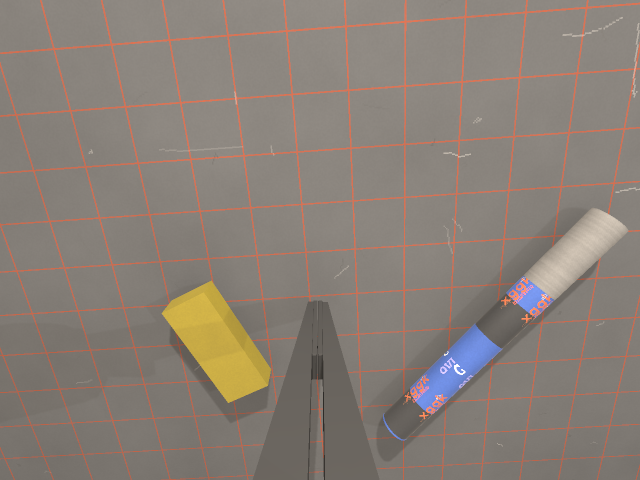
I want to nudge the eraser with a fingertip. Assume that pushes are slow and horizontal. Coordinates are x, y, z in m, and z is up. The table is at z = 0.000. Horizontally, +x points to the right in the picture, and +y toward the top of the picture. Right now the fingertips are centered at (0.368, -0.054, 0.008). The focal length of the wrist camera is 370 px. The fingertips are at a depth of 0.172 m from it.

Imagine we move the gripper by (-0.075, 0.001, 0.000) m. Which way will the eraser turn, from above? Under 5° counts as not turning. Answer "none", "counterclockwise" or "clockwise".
counterclockwise
